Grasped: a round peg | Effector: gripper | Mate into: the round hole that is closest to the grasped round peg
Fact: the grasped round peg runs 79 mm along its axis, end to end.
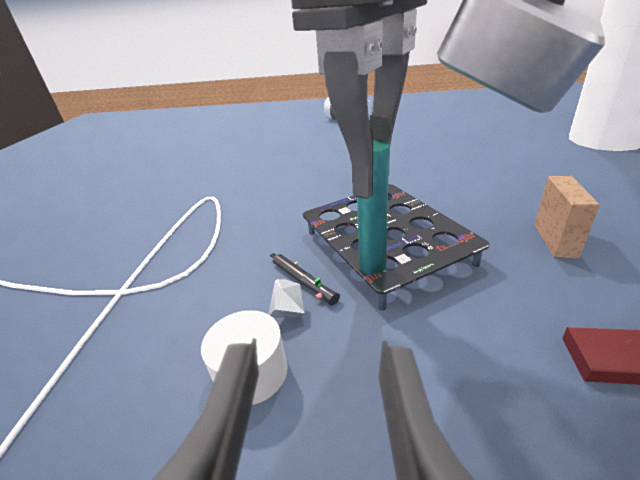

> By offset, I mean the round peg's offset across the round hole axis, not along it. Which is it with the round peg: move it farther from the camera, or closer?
Move it farther from the camera, 3.7 mm.
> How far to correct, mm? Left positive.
-7.4 mm
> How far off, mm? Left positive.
7.4 mm
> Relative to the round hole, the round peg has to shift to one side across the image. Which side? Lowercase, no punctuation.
right
